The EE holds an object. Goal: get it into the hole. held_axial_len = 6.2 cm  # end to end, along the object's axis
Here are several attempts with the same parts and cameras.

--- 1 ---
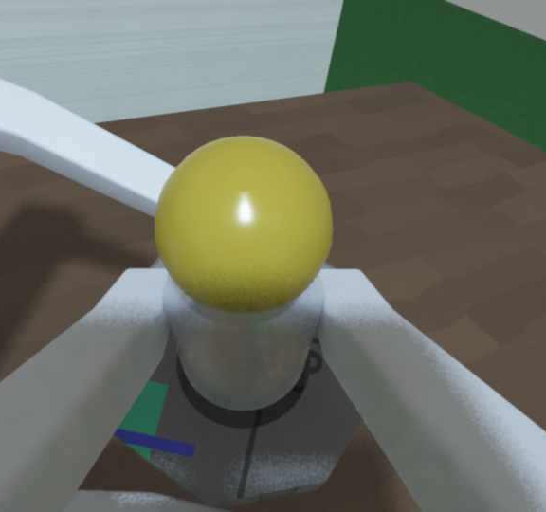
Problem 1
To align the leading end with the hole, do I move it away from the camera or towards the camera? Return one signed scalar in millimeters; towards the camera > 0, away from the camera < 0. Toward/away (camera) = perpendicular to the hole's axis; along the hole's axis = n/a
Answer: 0.0

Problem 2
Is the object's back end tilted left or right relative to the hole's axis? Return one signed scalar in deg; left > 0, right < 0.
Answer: 0

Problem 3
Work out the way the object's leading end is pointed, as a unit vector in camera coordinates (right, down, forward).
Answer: [-0.02, 0.43, 0.90]

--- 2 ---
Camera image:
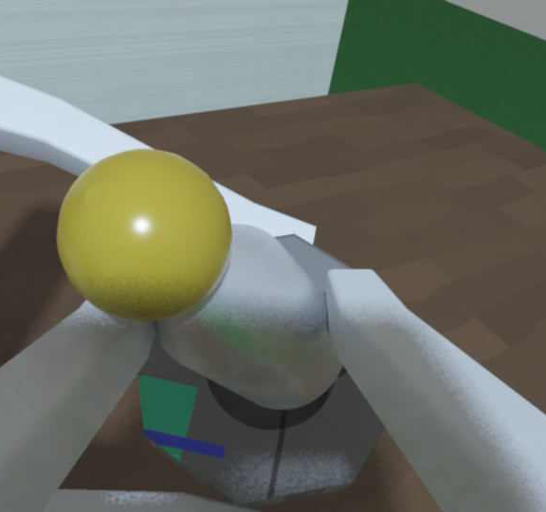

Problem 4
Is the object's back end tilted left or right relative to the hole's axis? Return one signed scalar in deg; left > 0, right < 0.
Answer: 24

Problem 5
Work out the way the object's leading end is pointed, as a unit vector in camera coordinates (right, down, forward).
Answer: [0.39, 0.39, 0.83]

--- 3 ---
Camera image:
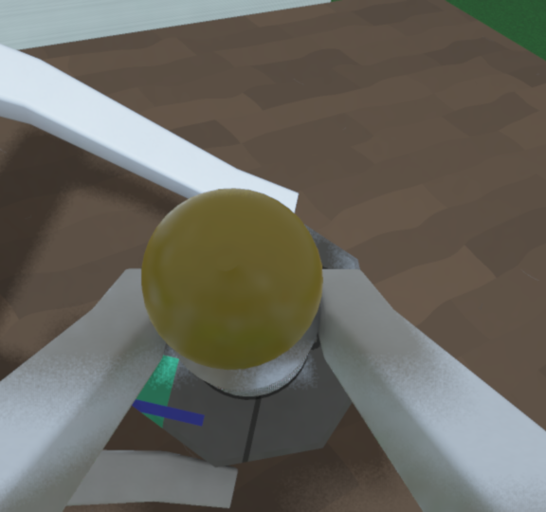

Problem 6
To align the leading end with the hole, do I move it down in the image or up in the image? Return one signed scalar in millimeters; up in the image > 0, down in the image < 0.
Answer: 1.9

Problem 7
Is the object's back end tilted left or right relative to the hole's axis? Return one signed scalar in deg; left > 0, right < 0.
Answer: 3

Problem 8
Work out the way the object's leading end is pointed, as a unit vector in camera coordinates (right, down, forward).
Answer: [0.03, 0.25, 0.97]
